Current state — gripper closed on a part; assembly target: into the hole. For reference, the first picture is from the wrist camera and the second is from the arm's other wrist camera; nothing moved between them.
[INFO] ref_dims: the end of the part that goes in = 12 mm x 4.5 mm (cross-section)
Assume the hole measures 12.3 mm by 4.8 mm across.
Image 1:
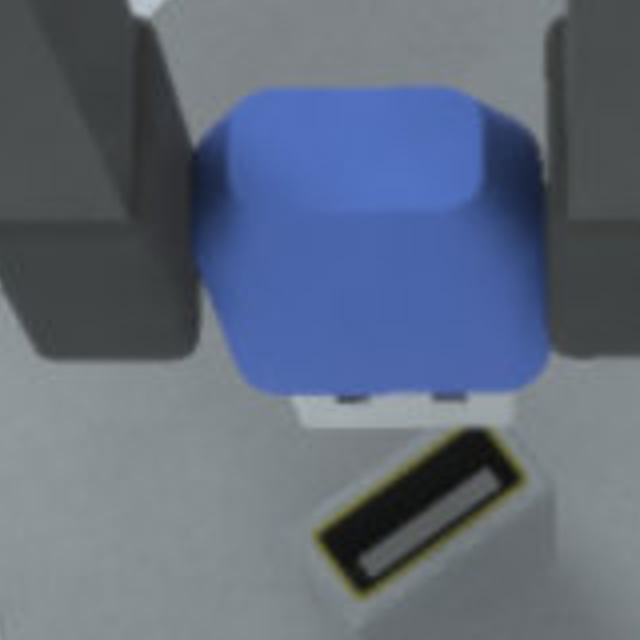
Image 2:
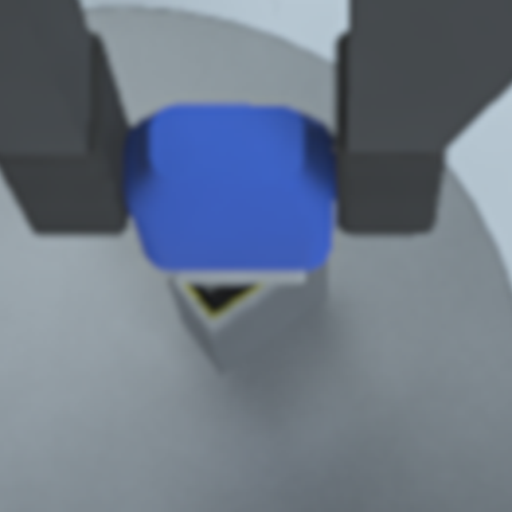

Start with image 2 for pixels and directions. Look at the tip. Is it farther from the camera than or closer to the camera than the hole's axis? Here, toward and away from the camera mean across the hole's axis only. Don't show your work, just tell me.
closer

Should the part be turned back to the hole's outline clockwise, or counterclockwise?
counterclockwise

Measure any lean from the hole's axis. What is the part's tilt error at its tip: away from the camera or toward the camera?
The tip is off by 1.8° away from the camera.

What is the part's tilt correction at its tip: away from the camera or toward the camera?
The tip needs 1.8° toward the camera.

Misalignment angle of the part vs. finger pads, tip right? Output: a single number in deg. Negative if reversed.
-1.3
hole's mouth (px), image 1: (420, 507)
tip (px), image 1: (408, 390)
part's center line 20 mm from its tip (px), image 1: (381, 265)
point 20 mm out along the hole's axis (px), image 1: (404, 415)
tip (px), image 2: (241, 260)
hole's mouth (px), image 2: (247, 264)
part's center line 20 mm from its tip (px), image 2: (234, 199)
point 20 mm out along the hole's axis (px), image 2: (236, 202)
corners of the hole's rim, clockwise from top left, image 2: (185, 280), (282, 212), (309, 248), (212, 317)
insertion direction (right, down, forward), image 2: [-0.01, 0.22, 0.97]
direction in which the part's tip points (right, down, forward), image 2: [-0.04, 0.19, 0.98]
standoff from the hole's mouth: 13.1 mm
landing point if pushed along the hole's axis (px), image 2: (248, 297)
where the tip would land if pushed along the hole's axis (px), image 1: (418, 452)
